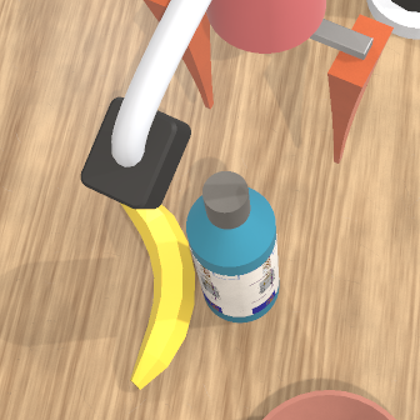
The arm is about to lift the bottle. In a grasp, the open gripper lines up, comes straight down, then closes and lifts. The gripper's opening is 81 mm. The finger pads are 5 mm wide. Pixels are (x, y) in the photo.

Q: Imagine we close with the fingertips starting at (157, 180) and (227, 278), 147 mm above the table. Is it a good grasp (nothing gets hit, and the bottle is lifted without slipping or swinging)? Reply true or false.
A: false
